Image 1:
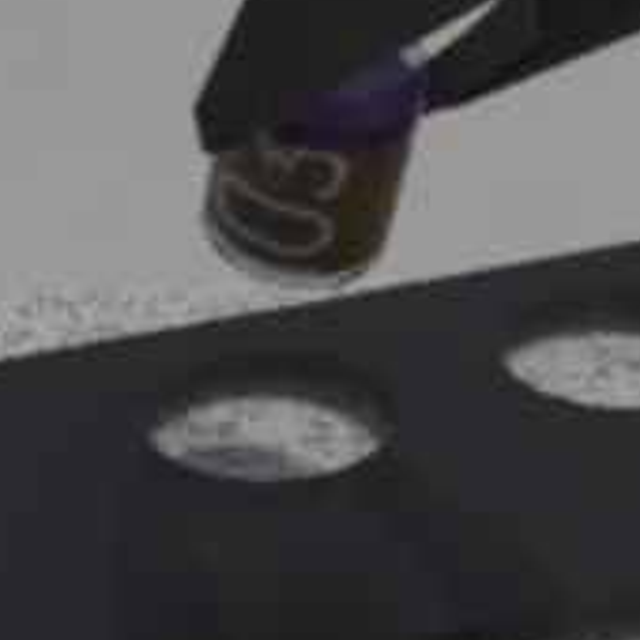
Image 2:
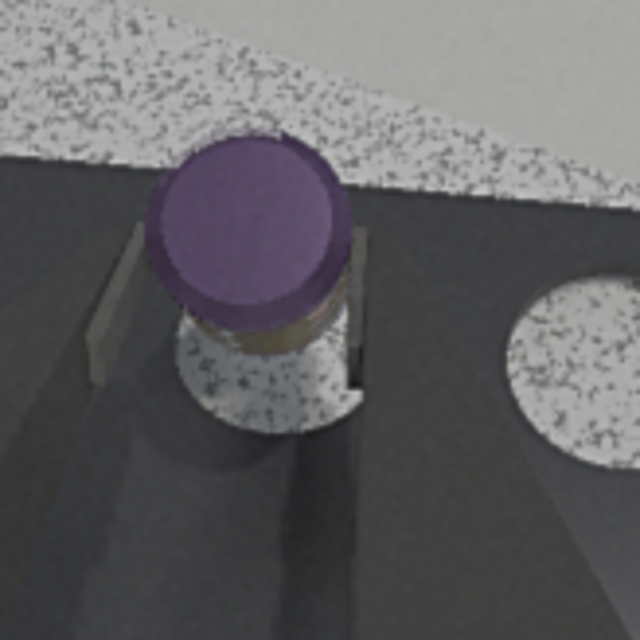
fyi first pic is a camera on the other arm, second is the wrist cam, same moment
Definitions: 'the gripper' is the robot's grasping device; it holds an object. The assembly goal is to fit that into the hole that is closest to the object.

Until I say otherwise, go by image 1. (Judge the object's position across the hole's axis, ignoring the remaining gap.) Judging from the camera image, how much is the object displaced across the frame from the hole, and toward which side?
2.6 mm toward the right
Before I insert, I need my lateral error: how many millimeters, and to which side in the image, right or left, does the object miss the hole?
2.6 mm, right
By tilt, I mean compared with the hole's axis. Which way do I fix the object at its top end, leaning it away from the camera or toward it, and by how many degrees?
Away from the camera, 15°
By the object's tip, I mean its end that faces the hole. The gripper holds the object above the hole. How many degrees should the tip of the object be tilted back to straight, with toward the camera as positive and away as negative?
+15°
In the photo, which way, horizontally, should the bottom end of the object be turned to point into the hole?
Right
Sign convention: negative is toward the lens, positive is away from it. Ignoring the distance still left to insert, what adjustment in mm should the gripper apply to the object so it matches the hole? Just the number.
4.4
